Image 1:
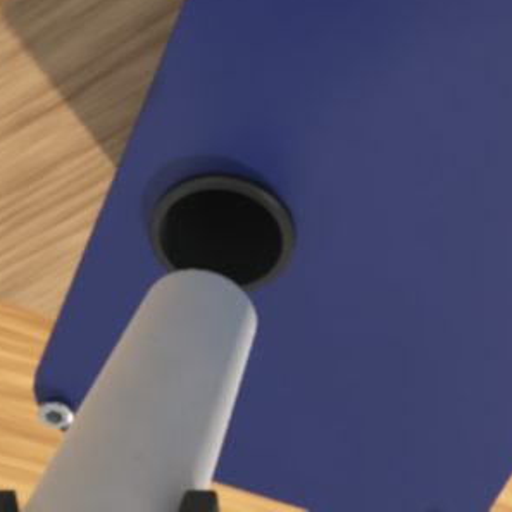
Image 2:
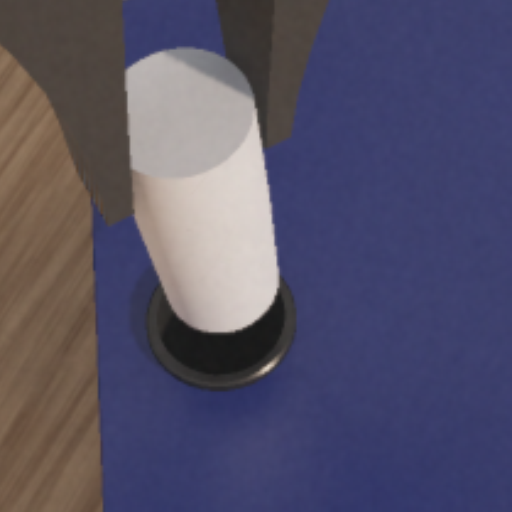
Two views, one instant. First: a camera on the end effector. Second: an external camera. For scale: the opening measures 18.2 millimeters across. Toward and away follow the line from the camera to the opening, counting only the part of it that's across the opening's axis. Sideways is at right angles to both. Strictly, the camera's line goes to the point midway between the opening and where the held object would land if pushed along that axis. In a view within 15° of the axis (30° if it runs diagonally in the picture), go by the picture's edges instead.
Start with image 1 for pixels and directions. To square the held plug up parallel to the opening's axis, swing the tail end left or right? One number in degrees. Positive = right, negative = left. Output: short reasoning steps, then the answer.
Tip at (200, 316)
20 mm back along its center line: (148, 434)
If it were straight, that would be at (158, 438)
The difference has a component of 11.2 px left
At about 8.48 px/mm, that's 11.2 / 8.48 = 1.3 mm
Its tail end leans asin(1.3 / 20) = 4° that way, so its tip points right
Final answer: 4
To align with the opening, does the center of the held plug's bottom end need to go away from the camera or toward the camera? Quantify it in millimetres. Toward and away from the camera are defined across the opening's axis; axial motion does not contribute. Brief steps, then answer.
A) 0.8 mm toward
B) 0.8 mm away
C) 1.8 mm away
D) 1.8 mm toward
Image 1: tip at (200, 316), opening at (221, 239)
Image 2: tip at (222, 281), opening at (221, 315)
Let g be the gap along the axis, d the offset away from image 1's camera, and s the offset to the right in image 1
s ≈ 0.7 mm
In image 1 it looks 10.2 mm out along the axis: 0.66 g + 0.75 d = 10.2
In image 2 it looks 4.6 mm out along the axis: 0.46 g - 0.89 d + 0.03 s = 4.6
Solving: g = 13.4 mm, d = 1.8 mm
Final answer: D
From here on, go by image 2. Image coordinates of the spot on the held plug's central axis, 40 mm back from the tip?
(183, 129)
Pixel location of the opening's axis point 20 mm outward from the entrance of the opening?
(212, 247)
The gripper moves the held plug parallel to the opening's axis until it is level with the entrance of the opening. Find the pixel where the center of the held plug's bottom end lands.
(227, 326)
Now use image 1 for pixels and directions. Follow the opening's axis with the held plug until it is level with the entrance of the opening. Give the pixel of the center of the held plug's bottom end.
(222, 249)
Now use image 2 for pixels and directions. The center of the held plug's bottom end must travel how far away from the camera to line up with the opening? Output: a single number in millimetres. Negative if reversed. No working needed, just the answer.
1.7
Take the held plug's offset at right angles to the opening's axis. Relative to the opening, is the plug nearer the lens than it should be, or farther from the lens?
Nearer
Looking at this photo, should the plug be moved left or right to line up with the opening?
It should be moved left.
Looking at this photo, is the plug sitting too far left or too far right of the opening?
It's sitting too far right.
